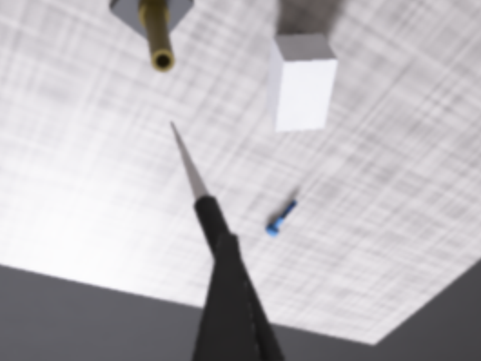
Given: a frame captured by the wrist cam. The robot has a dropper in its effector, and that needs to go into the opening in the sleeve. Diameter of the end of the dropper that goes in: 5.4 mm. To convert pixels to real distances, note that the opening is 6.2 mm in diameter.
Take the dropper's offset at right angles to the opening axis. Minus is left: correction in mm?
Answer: 1.1 mm

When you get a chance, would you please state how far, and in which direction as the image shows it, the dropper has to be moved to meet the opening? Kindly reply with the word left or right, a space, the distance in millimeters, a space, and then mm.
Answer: right 1.1 mm

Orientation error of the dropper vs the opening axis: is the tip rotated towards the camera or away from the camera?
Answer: towards

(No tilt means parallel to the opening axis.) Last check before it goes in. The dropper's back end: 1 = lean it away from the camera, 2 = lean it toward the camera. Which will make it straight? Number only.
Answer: 2

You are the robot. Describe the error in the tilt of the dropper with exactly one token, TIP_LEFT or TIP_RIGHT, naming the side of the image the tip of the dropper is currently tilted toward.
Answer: TIP_LEFT

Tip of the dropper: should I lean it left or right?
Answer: Right.

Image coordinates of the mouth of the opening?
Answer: (163, 61)

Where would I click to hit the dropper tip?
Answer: (171, 121)

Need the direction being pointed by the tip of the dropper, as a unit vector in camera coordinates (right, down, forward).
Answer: [-0.33, -0.79, 0.52]

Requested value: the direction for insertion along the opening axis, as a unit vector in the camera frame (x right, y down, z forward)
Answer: [-0.18, -0.75, 0.64]

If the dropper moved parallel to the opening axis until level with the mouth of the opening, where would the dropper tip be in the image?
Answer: (160, 61)

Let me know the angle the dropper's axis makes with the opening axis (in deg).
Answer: 11 deg
